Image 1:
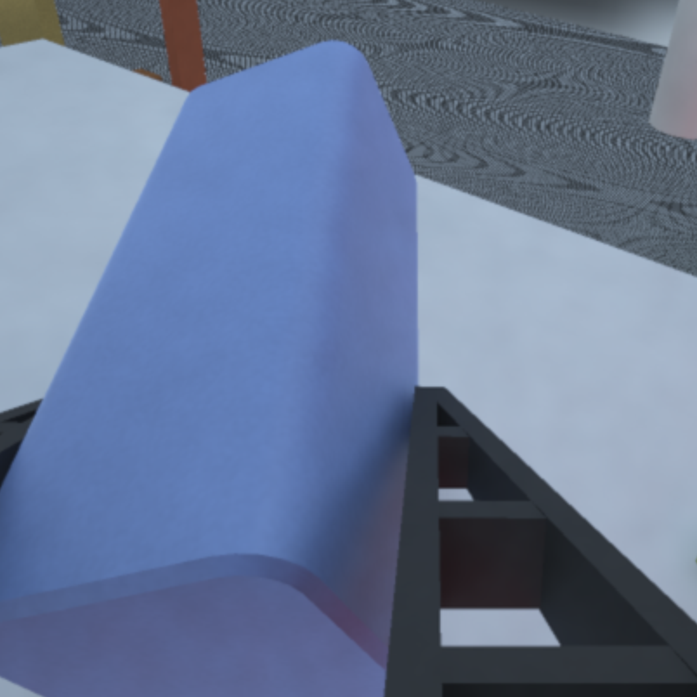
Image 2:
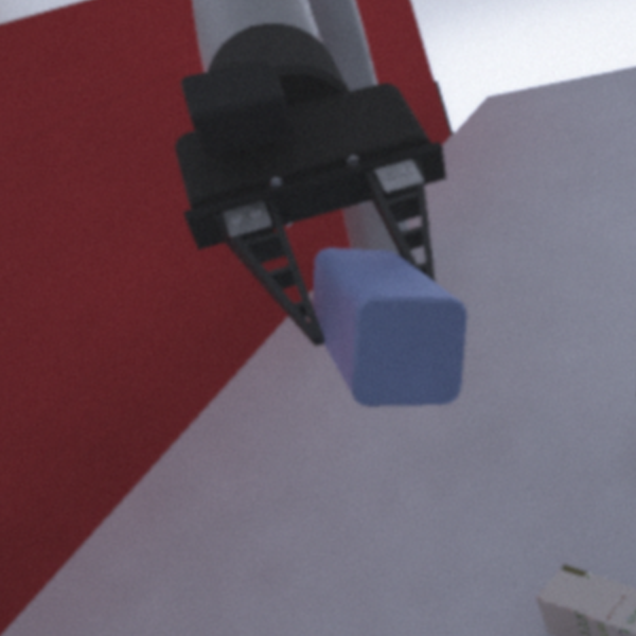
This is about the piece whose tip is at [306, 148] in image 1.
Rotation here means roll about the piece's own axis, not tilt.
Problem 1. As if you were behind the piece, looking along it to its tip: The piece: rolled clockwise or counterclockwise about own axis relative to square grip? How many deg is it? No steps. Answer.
Counterclockwise, 20°
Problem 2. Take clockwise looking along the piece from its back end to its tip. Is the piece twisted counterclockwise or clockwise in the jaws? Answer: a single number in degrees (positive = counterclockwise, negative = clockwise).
+20
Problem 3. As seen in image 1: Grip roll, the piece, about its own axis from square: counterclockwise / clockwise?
Counterclockwise
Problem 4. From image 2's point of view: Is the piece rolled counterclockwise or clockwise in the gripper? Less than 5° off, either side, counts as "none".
Clockwise
